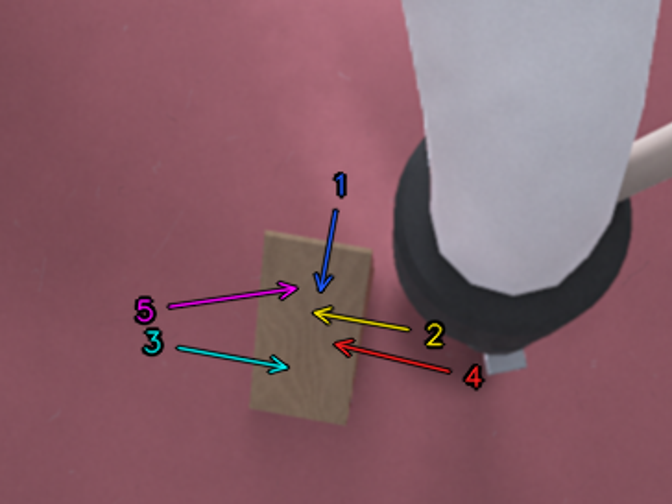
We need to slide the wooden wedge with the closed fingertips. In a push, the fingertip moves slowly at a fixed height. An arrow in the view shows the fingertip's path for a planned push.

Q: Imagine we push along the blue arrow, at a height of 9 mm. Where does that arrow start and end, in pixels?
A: From [335, 210] to [320, 290]

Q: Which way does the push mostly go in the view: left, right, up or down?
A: down

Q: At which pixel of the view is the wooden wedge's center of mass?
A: [314, 311]

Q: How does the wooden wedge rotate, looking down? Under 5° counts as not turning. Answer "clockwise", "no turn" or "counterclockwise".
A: no turn
